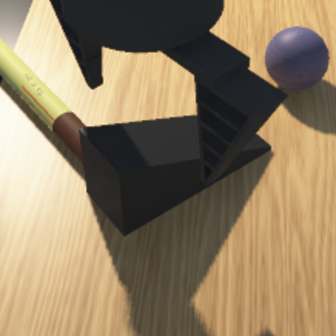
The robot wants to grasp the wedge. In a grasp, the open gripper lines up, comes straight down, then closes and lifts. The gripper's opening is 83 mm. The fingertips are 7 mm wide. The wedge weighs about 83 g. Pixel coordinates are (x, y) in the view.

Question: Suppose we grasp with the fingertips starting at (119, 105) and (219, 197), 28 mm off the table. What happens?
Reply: It's held firmly, and lifts cleanly.
